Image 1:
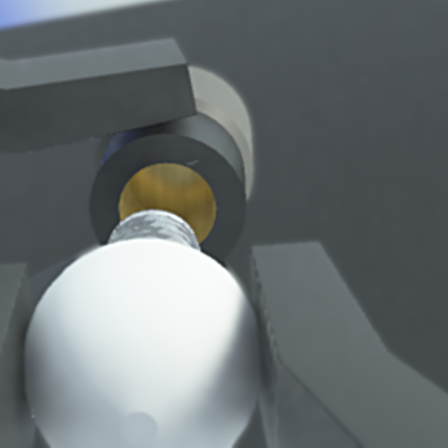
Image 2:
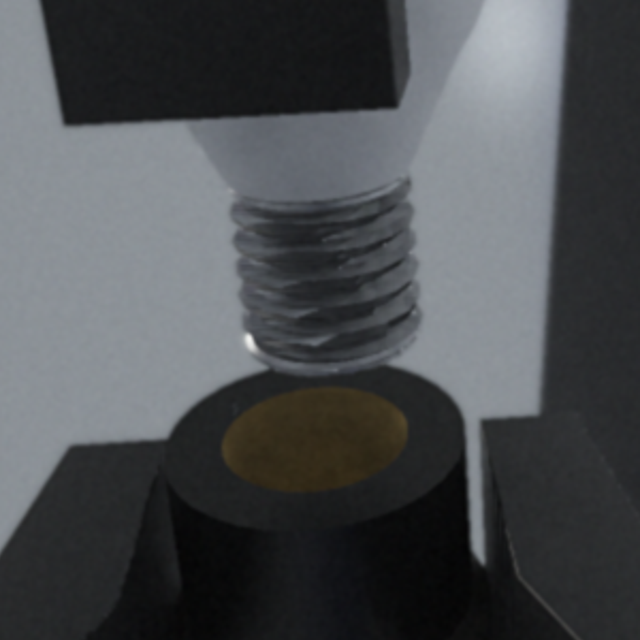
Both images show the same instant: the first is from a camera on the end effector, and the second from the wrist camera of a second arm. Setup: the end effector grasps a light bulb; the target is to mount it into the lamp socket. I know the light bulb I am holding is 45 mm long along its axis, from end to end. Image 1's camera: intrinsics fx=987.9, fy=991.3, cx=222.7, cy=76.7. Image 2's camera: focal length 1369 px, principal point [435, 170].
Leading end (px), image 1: [153, 252]
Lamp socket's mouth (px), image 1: [167, 209]
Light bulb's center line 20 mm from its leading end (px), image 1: [147, 316]
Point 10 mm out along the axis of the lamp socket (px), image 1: [163, 235]
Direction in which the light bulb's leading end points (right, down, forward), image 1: [-0.03, -0.24, 0.97]
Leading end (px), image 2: [334, 337]
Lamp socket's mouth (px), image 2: [315, 436]
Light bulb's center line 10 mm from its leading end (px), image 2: [322, 217]
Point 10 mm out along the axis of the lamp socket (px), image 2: [304, 328]
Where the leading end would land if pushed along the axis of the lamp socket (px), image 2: [344, 447]
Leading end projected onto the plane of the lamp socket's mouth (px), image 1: [158, 225]
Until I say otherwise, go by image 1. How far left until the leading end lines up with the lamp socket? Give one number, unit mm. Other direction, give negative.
-1.1
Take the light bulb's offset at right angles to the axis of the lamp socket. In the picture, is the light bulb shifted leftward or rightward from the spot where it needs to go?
It's shifted leftward.
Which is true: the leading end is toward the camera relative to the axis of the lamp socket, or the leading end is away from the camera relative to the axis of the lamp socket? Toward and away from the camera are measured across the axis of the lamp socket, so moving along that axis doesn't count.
Away
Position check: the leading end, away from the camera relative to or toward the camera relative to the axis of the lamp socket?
Away
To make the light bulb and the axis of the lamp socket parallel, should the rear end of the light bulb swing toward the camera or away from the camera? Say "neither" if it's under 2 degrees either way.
neither
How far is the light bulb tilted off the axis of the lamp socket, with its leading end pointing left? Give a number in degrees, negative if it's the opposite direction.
2
